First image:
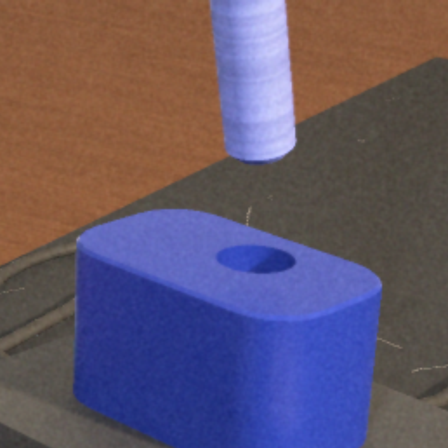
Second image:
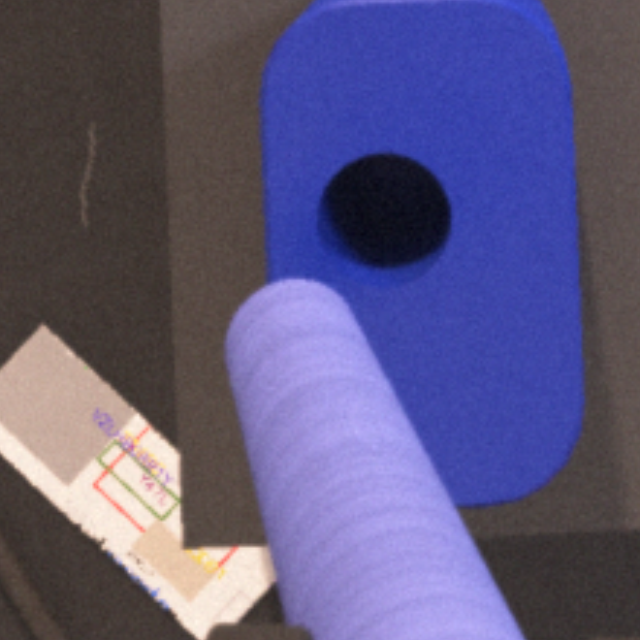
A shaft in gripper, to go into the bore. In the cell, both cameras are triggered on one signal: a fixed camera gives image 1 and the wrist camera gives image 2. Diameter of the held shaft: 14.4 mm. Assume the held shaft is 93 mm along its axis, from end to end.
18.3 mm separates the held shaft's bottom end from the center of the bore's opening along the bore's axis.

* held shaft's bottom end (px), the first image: (261, 152)
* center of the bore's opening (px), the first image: (255, 258)
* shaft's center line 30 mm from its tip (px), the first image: (248, 12)
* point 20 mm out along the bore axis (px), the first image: (262, 162)
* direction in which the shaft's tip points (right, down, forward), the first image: [0.11, 0.81, 0.57]
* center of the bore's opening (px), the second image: (384, 220)
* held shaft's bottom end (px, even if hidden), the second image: (290, 340)
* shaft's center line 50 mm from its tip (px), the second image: (362, 532)
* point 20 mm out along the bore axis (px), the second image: (372, 265)
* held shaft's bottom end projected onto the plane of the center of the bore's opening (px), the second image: (308, 291)
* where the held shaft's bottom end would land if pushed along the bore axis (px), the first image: (255, 237)

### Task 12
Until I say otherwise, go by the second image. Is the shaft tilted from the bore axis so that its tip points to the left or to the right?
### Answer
left

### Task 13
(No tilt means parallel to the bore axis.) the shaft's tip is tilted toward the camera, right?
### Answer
no

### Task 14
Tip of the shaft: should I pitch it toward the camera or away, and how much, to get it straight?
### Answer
Toward, 5°

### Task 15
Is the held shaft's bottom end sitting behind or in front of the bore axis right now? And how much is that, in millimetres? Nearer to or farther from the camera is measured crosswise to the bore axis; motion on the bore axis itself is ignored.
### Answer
behind, 11.0 mm

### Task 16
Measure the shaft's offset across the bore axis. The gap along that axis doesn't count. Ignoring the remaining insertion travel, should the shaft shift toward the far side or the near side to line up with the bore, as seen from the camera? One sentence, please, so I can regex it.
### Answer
It should shift toward the near side.

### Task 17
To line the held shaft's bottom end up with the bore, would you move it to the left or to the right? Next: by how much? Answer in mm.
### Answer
right, 6.1 mm

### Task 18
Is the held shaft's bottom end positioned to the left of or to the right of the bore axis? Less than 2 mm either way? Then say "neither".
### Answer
left
